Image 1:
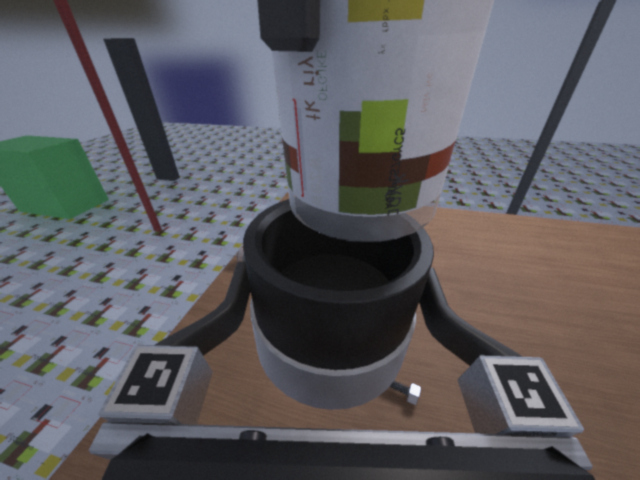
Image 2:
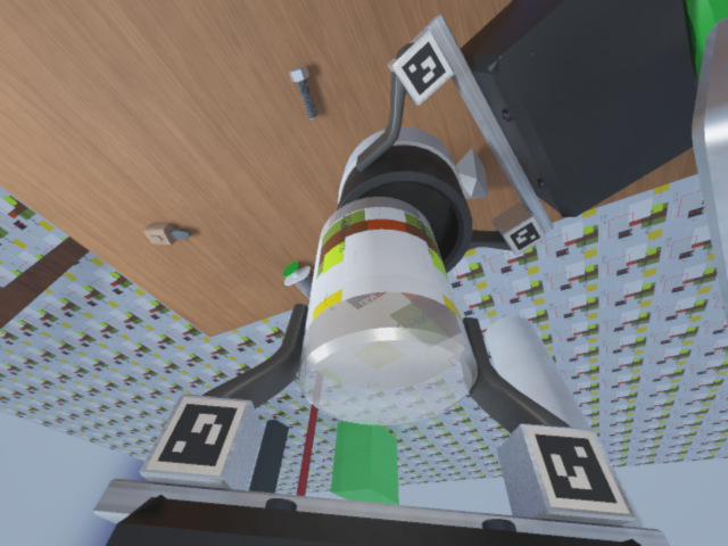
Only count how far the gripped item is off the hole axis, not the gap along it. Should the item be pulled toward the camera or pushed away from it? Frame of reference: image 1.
pulled

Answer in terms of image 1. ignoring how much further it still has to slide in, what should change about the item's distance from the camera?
make it closer

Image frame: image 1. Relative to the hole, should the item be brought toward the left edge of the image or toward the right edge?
It should be brought toward the left edge.

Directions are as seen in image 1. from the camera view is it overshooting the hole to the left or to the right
to the right

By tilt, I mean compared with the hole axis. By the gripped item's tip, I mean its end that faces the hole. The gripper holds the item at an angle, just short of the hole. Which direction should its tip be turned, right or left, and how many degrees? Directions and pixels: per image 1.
Left, 3 degrees

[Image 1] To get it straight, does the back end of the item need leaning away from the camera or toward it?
Away from the camera
